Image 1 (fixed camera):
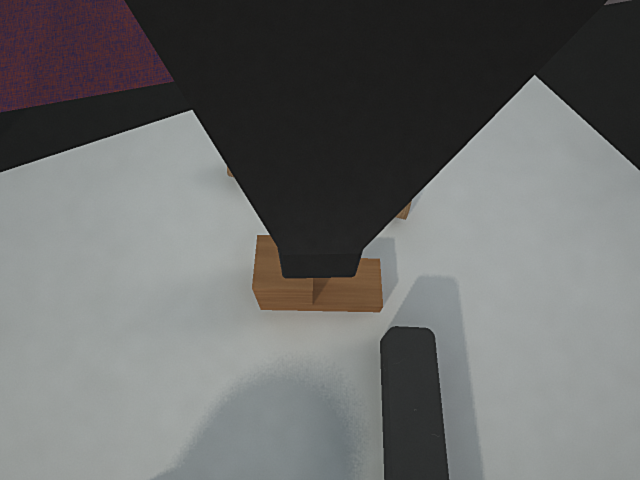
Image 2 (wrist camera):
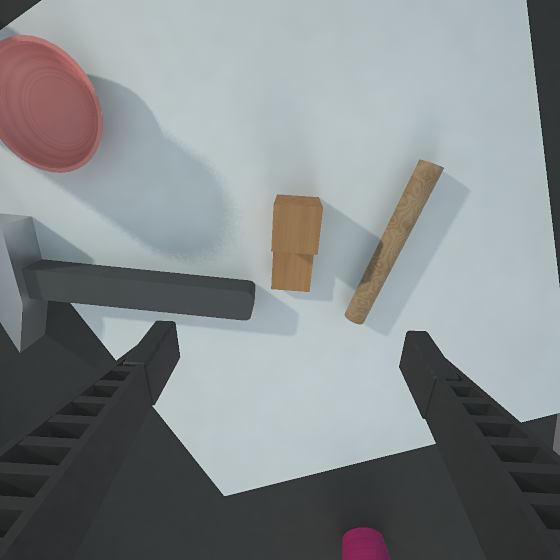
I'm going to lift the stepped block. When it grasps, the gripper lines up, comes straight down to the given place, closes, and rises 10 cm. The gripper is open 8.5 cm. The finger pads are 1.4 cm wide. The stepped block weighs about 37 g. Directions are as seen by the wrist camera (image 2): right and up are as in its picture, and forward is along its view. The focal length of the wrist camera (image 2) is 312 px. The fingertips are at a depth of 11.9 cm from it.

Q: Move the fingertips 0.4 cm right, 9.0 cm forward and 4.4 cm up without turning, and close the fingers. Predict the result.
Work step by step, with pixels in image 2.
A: Open fingertips: [228, 248] and [355, 252]
Their height above the table: 5.1 cm
Way in: clear.
Between the pads: nothing. They close 0.9 cm short of it.
Answer: The fingers miss it, and close on air.

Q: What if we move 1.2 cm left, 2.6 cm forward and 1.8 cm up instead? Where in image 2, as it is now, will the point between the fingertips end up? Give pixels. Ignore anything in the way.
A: [262, 295]

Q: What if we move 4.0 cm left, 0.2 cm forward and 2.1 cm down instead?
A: [184, 397]

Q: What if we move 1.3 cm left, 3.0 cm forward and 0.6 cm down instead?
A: [260, 344]

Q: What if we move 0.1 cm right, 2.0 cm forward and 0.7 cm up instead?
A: [289, 319]

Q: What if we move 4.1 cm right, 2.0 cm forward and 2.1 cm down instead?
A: [379, 381]

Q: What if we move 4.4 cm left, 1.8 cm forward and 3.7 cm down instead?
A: [187, 420]

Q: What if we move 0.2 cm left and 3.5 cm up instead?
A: [283, 252]

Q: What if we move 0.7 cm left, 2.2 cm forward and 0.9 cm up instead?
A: [272, 314]
